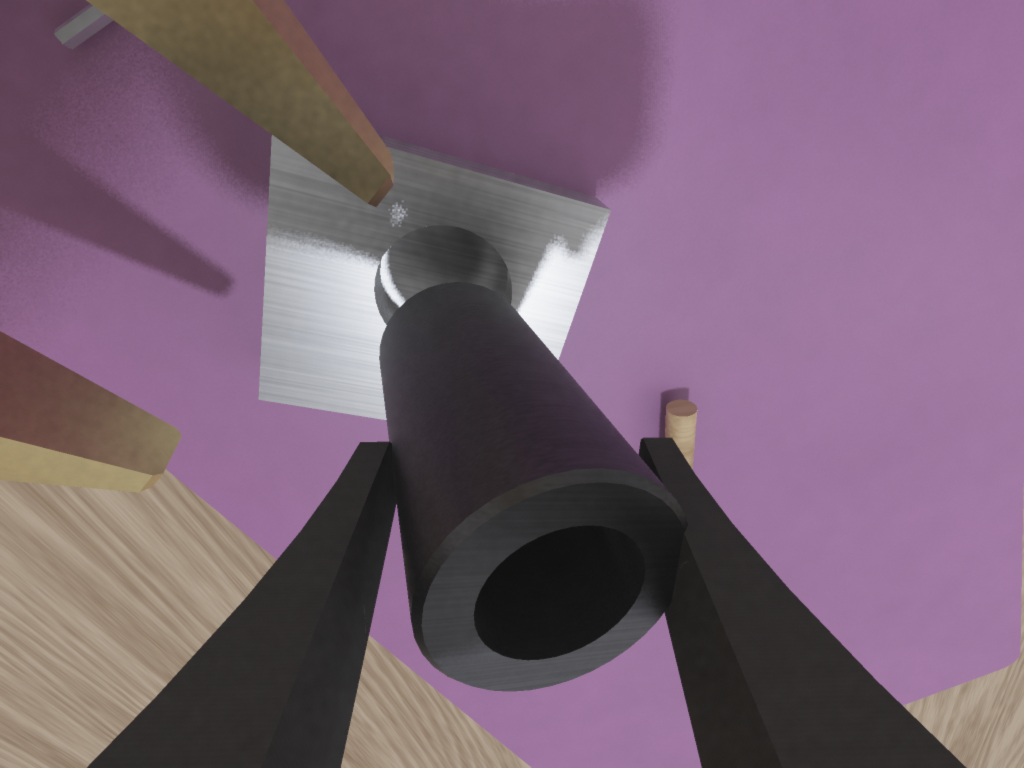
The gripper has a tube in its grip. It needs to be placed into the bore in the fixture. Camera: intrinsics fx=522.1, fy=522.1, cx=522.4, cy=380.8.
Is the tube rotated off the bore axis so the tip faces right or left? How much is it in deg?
Left, 10 deg
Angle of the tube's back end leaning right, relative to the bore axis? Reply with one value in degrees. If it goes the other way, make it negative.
10
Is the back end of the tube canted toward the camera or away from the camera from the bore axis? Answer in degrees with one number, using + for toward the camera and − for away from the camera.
4
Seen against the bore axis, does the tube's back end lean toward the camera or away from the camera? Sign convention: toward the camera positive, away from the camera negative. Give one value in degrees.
4
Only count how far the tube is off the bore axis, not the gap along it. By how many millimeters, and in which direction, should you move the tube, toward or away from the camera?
6.0 mm toward the camera
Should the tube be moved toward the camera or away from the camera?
toward the camera
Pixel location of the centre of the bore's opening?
(444, 294)
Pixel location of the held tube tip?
(456, 354)
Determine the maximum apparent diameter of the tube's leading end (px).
149 px
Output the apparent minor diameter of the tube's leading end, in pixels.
134 px
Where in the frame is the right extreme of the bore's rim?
(512, 296)
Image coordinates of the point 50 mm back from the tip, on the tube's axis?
(523, 507)
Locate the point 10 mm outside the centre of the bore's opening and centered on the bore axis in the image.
(443, 310)
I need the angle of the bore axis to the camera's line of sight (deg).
21 deg
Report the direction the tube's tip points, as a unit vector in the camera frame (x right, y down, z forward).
[-0.28, -0.44, 0.85]
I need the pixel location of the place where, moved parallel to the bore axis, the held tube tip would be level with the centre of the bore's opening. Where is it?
(455, 318)
